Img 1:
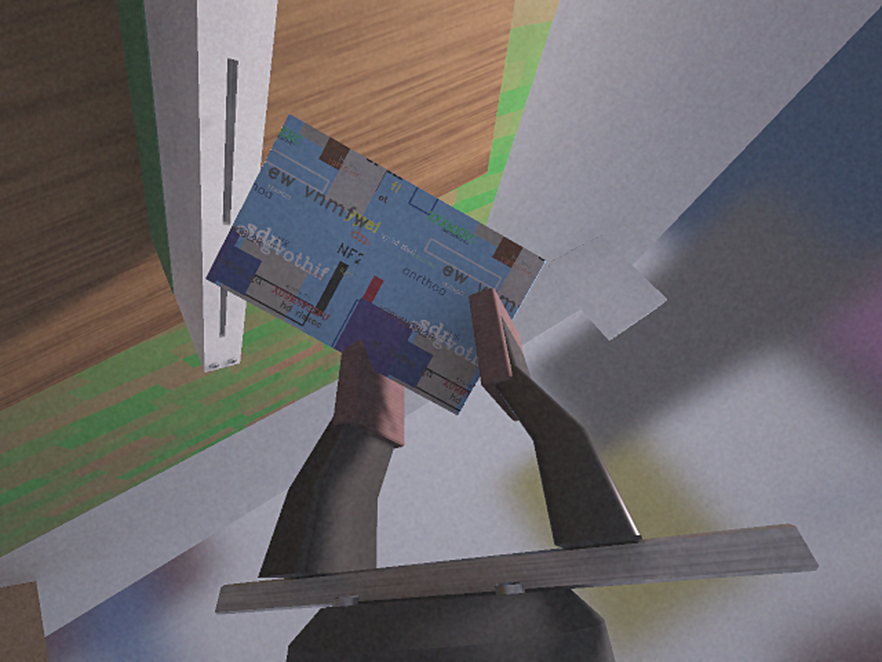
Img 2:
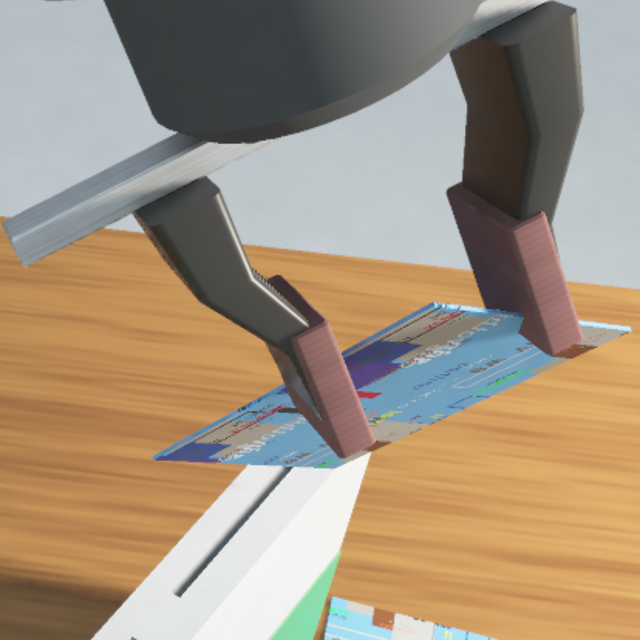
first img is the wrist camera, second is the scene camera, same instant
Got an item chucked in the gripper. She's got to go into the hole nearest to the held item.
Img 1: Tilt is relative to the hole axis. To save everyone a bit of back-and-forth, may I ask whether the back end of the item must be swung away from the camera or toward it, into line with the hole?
Toward
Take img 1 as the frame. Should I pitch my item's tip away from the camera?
Yes.
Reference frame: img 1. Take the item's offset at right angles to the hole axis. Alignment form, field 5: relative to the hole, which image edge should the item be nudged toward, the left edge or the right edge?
Right edge
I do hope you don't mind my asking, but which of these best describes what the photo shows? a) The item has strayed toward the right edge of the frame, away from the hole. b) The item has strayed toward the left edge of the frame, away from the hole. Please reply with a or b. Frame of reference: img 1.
b
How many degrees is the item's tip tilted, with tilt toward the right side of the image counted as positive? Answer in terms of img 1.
-31°
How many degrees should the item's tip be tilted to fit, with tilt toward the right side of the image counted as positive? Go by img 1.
31°
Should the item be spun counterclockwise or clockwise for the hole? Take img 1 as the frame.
Counterclockwise
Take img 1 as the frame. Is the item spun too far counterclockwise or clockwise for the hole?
Clockwise
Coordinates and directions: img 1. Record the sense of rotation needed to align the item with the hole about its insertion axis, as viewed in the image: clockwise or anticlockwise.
anticlockwise
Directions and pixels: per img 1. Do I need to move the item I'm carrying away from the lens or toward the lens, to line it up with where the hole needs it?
I need to move it away from the lens.
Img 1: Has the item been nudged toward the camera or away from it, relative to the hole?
Toward it
